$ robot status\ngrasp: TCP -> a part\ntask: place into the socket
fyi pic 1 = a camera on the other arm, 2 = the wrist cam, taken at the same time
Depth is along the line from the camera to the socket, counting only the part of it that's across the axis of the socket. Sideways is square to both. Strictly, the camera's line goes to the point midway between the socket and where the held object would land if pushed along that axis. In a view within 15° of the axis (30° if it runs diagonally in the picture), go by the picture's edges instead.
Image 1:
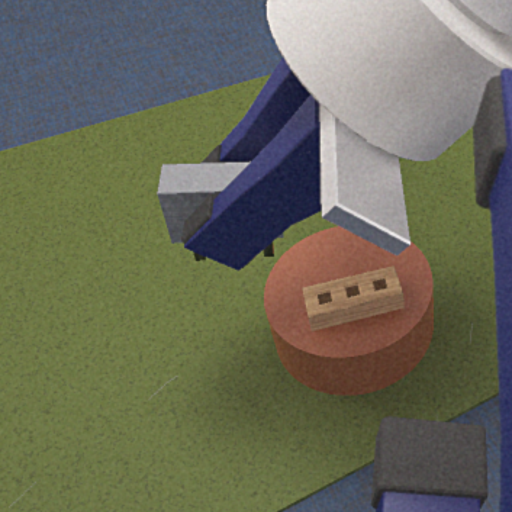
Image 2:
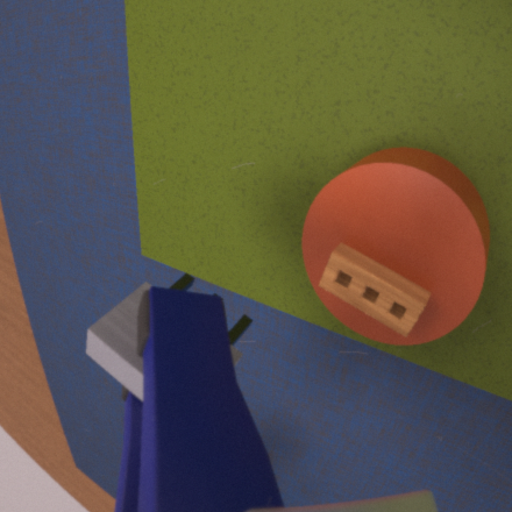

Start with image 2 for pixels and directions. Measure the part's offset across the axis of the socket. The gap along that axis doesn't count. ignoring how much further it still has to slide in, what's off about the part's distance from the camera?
it's too far
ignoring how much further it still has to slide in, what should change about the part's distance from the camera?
make it closer
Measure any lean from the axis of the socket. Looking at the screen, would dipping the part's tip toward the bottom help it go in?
Yes
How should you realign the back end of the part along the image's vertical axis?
Tilt it up
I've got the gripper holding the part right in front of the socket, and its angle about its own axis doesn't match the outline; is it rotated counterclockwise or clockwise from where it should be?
It's rotated 9° clockwise from where it should be.
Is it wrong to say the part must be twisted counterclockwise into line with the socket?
No
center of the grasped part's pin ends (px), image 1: [235, 254]
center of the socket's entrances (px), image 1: [352, 290]
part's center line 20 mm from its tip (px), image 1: [228, 220]
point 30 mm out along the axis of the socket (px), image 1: [345, 243]
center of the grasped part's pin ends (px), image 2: [217, 299]
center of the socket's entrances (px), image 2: [370, 295]
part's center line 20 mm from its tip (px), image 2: [182, 335]
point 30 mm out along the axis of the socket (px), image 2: [340, 338]
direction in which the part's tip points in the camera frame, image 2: [0.60, -0.48, 0.64]
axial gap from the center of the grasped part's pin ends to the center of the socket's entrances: 4.13 cm
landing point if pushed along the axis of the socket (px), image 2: [278, 251]
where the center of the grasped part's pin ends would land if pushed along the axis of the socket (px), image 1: [256, 320]
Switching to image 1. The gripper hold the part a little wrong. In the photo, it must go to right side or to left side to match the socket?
Right side
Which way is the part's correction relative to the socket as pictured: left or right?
Right
